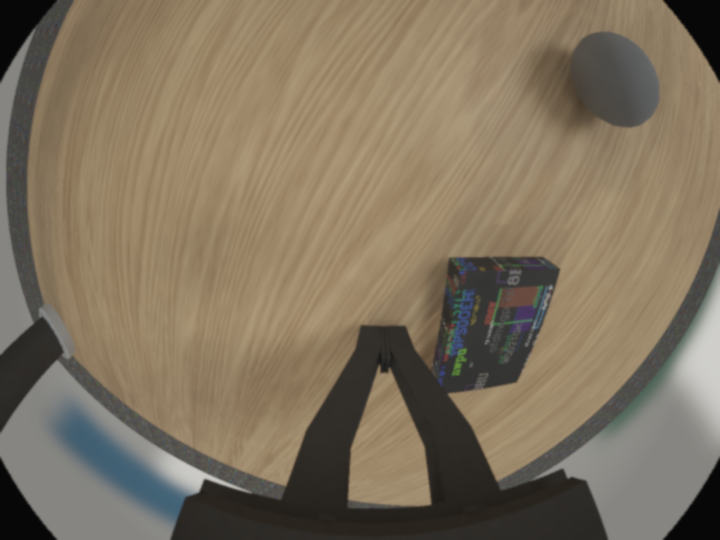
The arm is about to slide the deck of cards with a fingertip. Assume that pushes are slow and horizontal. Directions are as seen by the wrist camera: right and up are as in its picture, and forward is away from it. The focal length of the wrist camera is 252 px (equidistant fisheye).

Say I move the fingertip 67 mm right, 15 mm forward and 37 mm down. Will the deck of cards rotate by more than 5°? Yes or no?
Yes
